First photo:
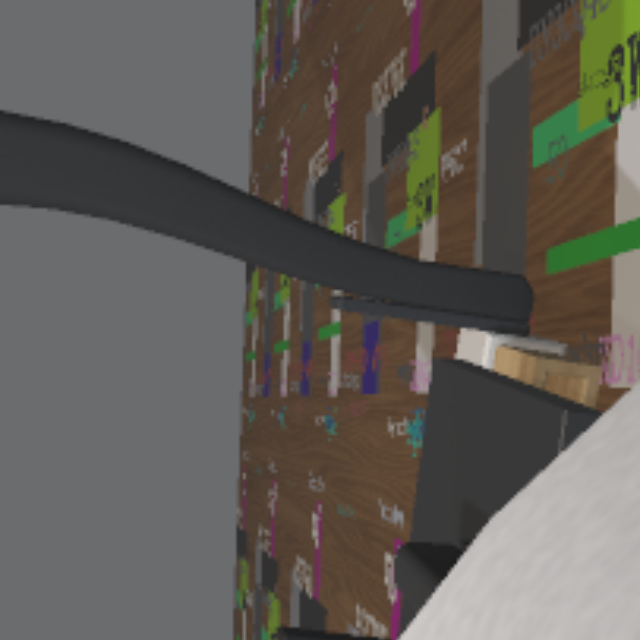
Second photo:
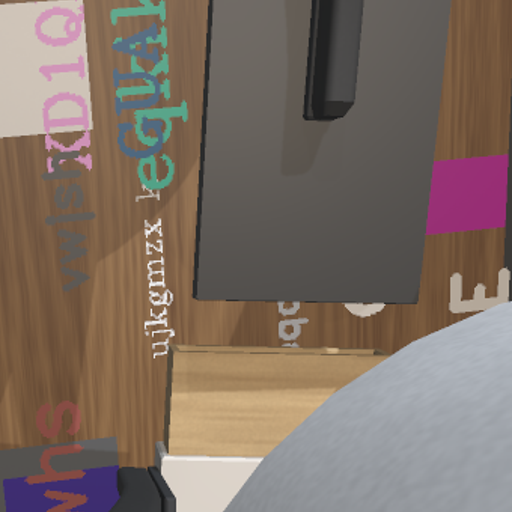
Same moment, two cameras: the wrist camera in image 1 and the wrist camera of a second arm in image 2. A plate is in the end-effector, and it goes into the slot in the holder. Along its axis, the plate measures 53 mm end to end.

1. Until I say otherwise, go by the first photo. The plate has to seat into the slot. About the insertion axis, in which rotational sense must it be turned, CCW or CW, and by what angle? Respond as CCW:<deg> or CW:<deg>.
CW:2
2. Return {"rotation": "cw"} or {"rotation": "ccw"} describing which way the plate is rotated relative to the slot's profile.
{"rotation": "ccw"}
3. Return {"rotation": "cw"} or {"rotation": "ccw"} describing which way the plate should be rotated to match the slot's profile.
{"rotation": "cw"}
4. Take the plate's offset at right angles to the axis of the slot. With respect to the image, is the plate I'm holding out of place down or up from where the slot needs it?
up
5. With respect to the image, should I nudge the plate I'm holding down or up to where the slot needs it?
down
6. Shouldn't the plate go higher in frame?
No
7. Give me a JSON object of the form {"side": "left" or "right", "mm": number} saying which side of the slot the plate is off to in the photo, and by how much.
{"side": "left", "mm": 17.1}
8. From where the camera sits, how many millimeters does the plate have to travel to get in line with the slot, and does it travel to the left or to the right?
17.1 mm, to the right
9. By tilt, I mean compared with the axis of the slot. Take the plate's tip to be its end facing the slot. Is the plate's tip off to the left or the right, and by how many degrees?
The left, 2°
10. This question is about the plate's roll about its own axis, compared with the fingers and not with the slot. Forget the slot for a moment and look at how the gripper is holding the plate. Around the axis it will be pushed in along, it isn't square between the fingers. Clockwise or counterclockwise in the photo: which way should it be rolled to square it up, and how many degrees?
counterclockwise, 5 degrees
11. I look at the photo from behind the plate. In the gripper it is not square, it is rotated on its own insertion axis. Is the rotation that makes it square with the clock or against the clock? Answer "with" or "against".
against
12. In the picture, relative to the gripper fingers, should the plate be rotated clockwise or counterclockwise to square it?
It should be rotated counterclockwise.
